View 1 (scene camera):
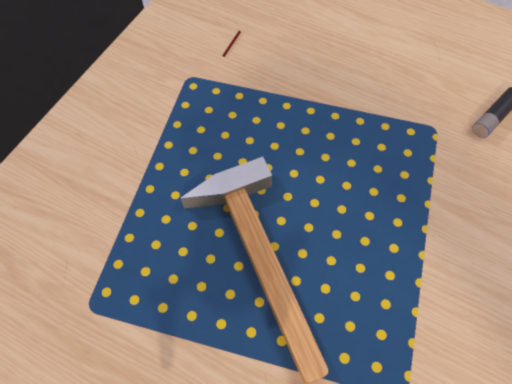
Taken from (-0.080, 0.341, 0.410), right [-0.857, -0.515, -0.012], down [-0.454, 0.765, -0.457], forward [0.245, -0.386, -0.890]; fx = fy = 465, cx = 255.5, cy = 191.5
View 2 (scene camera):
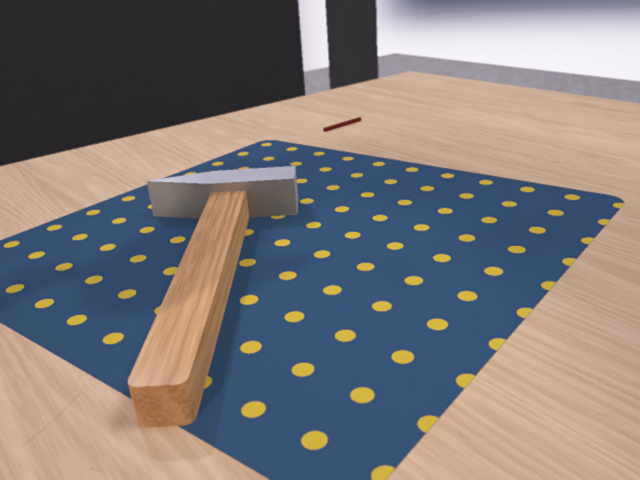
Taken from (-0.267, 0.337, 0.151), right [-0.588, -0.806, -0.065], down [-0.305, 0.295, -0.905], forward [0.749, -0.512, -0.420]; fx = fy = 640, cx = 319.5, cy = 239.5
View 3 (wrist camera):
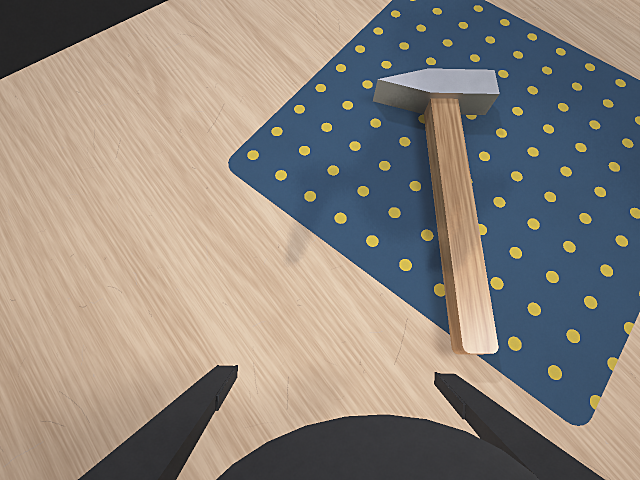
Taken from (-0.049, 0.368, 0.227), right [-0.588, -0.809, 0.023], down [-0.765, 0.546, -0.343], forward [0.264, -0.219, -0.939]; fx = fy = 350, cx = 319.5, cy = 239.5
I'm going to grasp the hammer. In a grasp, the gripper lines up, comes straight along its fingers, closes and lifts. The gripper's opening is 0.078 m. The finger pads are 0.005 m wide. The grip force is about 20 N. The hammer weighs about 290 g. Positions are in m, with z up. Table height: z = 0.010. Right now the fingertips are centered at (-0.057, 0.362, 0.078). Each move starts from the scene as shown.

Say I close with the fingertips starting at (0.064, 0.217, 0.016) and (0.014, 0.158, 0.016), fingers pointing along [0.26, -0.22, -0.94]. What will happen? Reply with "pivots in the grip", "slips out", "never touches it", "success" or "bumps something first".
success

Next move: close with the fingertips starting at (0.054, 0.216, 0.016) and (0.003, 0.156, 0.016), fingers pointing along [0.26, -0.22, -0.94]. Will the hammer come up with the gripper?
Yes

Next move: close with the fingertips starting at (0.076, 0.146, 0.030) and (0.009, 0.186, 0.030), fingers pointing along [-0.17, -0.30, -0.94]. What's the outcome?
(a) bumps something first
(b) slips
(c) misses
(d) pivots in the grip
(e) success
e
